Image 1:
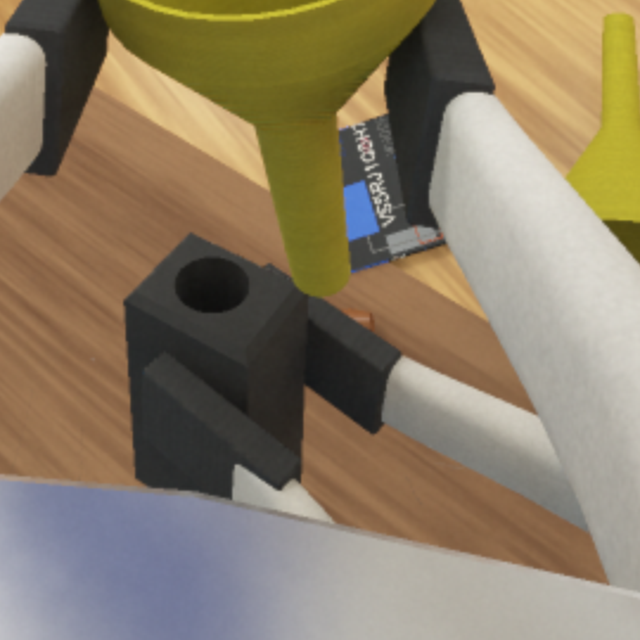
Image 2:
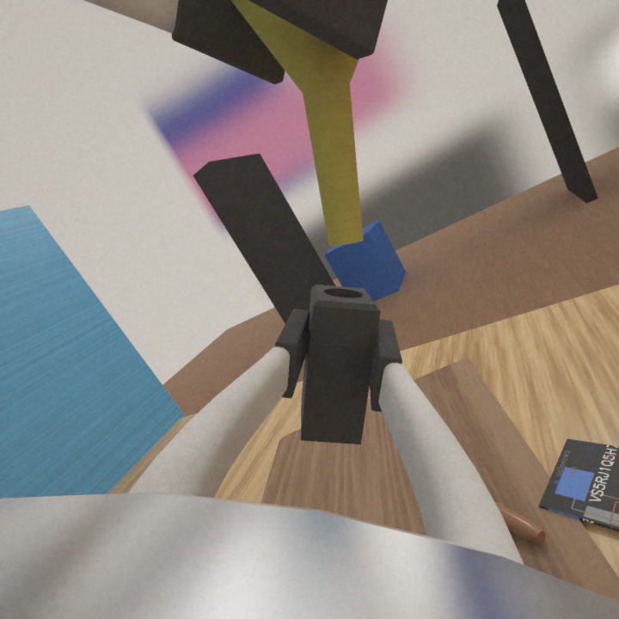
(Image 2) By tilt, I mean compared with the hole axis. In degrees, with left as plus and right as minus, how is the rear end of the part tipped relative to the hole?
+14°

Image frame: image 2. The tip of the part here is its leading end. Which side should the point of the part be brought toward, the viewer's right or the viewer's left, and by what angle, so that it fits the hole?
The viewer's left, 14°

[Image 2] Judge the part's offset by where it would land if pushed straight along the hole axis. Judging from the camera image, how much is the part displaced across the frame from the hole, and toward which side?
1.1 mm toward the left

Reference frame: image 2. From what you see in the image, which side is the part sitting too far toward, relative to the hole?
The left

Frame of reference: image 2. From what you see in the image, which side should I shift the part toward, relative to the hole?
The right

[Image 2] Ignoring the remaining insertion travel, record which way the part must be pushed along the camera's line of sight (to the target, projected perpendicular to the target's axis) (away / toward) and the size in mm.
Away, 25.1 mm

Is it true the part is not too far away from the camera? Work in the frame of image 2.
Yes
